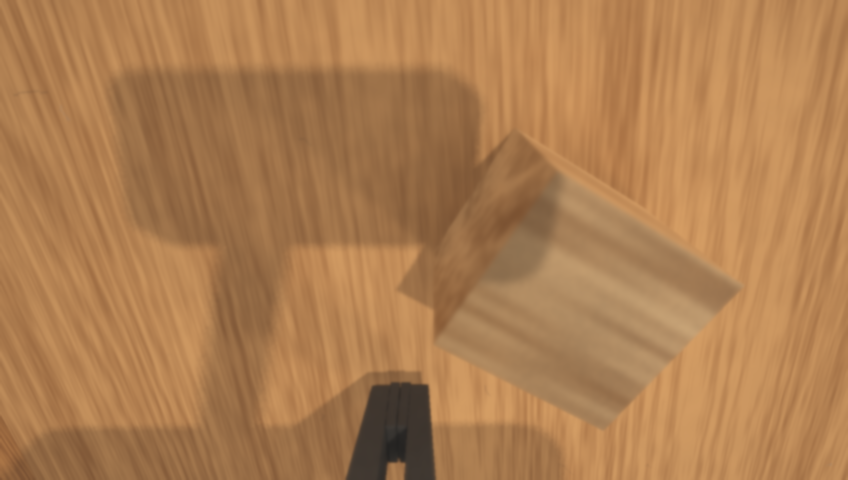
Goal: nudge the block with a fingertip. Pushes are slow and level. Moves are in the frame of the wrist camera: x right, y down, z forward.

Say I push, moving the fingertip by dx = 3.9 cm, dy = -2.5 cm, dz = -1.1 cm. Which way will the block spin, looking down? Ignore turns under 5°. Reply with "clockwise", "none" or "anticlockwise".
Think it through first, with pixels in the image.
The push goes from (401, 398) to (576, 300).
In the image, it goes mostly right.
The center of mass is at (555, 265). Projected to the push's height, it's at (542, 241).
The push's line passes below the center of mass.
Pushing right, below the center of mass, turns it counterclockwise.
Answer: anticlockwise
